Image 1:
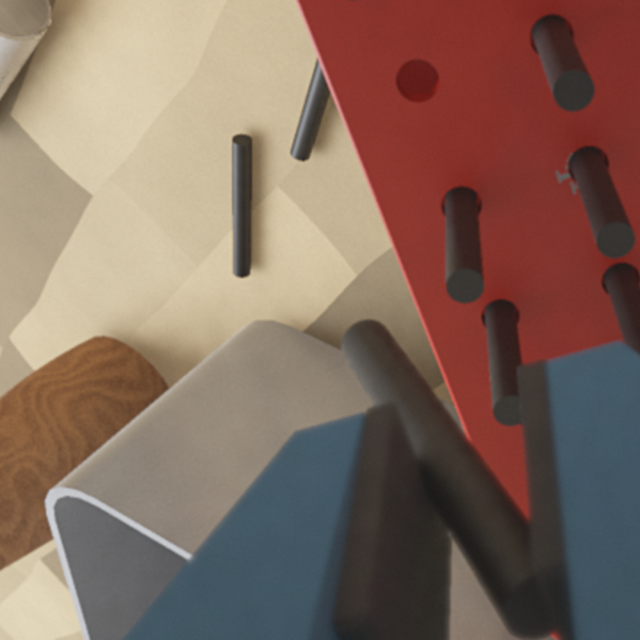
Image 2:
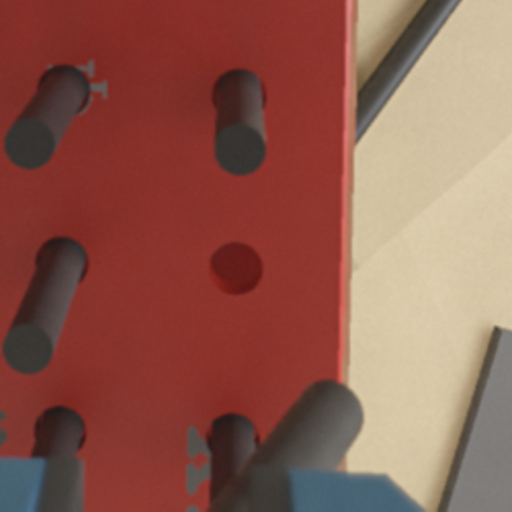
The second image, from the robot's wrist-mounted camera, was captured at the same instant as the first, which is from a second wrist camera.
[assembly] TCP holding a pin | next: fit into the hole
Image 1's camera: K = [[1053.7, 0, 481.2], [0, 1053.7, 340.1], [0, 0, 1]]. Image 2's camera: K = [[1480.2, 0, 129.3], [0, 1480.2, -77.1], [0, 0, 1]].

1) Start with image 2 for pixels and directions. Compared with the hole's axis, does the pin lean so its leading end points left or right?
right
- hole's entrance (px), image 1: (417, 81)
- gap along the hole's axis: 60 mm
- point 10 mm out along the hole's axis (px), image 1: (416, 100)
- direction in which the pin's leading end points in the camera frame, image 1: [-0.34, -0.36, 0.87]

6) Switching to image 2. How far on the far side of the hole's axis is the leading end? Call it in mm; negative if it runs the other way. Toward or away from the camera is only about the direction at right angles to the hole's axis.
-7

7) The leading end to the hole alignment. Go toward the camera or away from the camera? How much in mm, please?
away, 7 mm
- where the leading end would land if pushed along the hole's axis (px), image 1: (392, 146)
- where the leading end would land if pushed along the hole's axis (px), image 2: (296, 202)
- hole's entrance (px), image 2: (235, 268)
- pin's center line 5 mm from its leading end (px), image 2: (312, 438)
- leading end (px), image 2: (331, 412)
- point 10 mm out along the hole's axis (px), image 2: (235, 296)
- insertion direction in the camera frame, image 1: [-0.03, -0.48, 0.88]
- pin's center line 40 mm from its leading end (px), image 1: (521, 577)
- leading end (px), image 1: (366, 343)
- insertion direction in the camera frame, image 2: [0.07, -0.07, 1.00]
